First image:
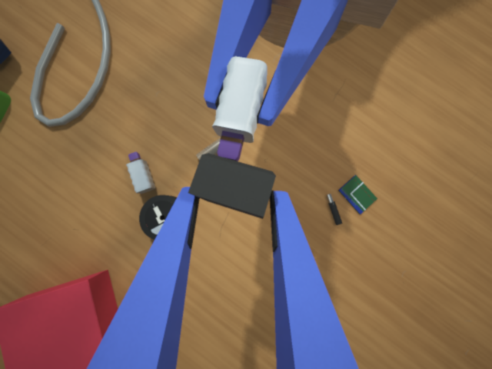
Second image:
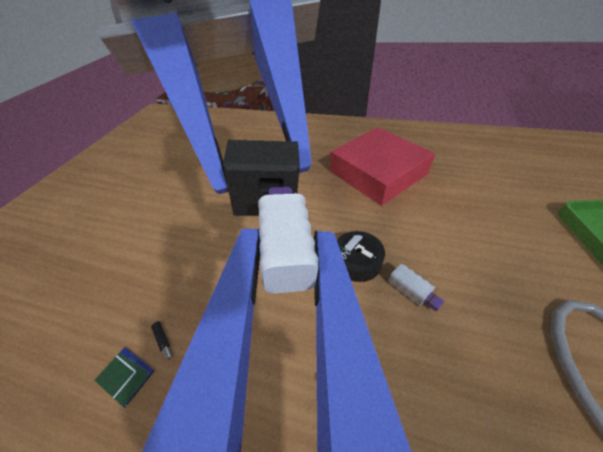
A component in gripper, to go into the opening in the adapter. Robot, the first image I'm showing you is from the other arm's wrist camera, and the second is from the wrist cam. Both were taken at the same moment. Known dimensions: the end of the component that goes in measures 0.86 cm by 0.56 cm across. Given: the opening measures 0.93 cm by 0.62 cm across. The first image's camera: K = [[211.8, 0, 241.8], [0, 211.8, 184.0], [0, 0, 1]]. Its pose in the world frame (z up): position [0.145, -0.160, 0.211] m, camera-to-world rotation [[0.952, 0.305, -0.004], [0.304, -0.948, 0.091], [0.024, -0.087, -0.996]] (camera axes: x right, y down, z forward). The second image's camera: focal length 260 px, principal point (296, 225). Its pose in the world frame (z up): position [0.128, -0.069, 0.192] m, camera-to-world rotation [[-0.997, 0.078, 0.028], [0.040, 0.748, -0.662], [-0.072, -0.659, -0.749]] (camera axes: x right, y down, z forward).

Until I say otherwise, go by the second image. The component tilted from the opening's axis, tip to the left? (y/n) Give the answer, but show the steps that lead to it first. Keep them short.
Tip at (280, 192)
30 mm back along its center line: (287, 255)
If it were straight, that would be at (280, 260)
The difference has a component of 6.8 px to the right
At about 3.28 px/mm, that's 6.8 / 3.28 = 2.1 mm
Its tail end leans asin(2.1 / 30) = 4° that way, so its tip points to the left
=> yes
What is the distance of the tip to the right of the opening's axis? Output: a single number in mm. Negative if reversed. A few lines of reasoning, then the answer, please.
Tip at (280, 192), opening at (271, 184)
Gap along the axis ≈ 2.0 mm
Pushed straight in, it lands at (280, 188)
Its miss has a component of 8.8 px to the right
Scale that way ≈ 2.64 px/mm
Offset = 8.8 / 2.64 = 3.3 mm
=> 3.3
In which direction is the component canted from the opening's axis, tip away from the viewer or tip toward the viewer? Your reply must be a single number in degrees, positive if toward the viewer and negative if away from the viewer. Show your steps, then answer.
Tip at (280, 192)
30 mm back along its center line: (287, 255)
If it were straight, that would be at (280, 260)
The difference has a component of 4.6 px toward the viewer
At about 1.7 px/mm, that's 4.6 / 1.7 = 2.7 mm
Its tail end leans asin(2.7 / 30) = 5° that way, so its tip points away from the viewer
=> -5
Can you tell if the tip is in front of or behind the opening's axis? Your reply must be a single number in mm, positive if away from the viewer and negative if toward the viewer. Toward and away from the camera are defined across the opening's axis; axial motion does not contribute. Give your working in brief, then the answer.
The second image: tip at (280, 192), opening at (271, 184)
The first image: tip at (227, 159), opening at (233, 164)
Let g be the gap along the axis, d the offset away from the second image's camera, and s the offset to the right in the second image
s ≈ 3.3 mm
In the second image it looks 2.6 mm out along the axis: 0.68 g + 0.73 d - 0.02 s = 2.6
In the first image it looks 1.3 mm out along the axis: 0.97 g - 0.22 d - 0.05 s = 1.3
Solving: g = 1.9 mm, d = 1.9 mm
=> 1.9
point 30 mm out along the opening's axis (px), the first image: (256, 96)
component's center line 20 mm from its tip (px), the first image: (239, 111)
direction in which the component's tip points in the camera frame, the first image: [-0.23, 0.97, -0.07]
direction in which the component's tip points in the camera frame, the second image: [-0.12, -0.73, 0.68]
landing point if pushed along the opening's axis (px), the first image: (226, 163)
